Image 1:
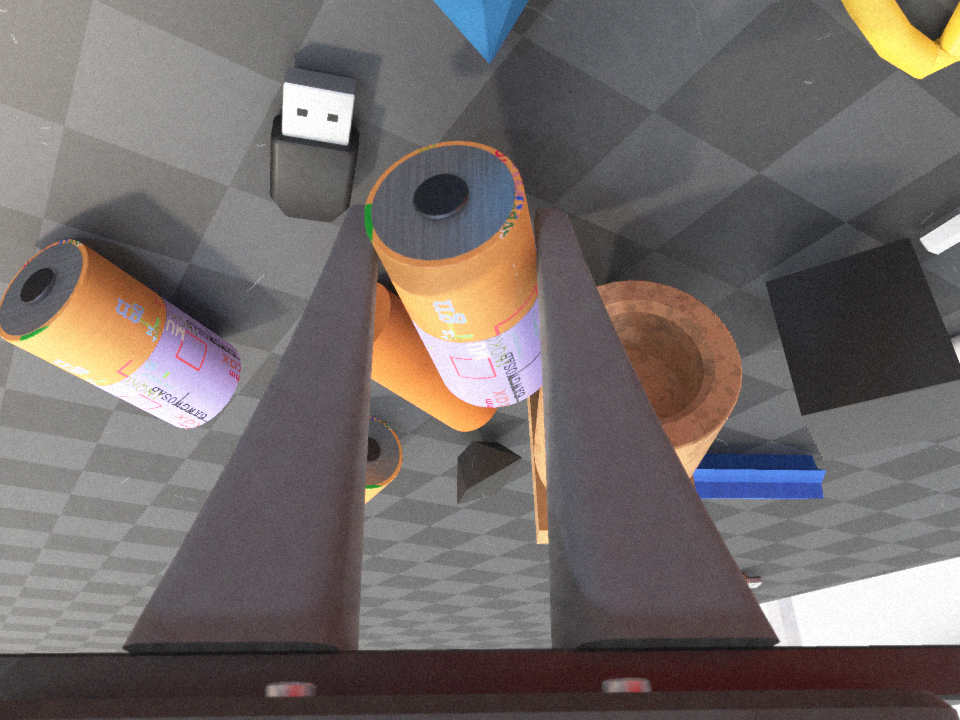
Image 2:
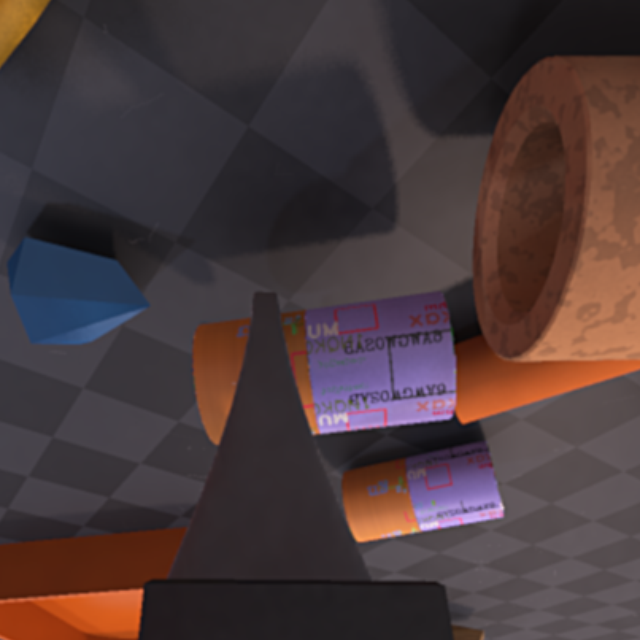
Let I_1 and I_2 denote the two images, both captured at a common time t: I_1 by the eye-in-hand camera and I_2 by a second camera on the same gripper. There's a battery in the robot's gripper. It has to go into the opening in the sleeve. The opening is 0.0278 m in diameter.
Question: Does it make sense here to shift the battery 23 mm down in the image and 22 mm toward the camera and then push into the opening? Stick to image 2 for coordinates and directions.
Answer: Not yet. That move goes the wrong way. Swing the battery's tail end 7 degrees up in the image and 7 degrees toward the camera, pivoting on its tip. Shift the battery 23 mm up in the image and 22 mm toward the camera. Then guide it straight in.
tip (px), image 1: (496, 353)
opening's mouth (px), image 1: (642, 359)
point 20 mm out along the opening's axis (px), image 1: (659, 309)
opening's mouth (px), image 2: (516, 222)
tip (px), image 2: (445, 355)
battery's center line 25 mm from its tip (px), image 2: (324, 371)
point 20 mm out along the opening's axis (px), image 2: (391, 223)
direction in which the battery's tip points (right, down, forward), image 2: [0.99, -0.10, -0.13]
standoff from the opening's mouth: 4 mm
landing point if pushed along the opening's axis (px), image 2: (463, 355)
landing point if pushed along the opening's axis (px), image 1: (496, 362)
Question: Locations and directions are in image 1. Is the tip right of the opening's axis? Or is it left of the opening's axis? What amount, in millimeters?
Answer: 31 mm left
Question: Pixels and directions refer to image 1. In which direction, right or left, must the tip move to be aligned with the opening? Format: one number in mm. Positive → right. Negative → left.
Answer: 31
